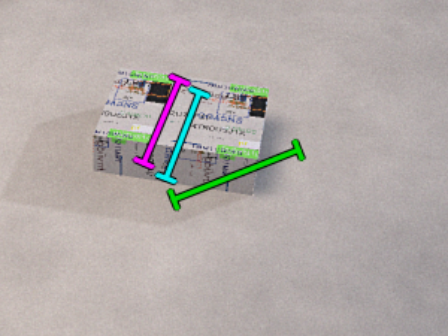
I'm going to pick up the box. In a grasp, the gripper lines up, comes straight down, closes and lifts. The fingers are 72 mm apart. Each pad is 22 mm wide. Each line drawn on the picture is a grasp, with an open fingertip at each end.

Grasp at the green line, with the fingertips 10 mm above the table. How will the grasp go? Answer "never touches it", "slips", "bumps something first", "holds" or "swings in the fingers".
slips
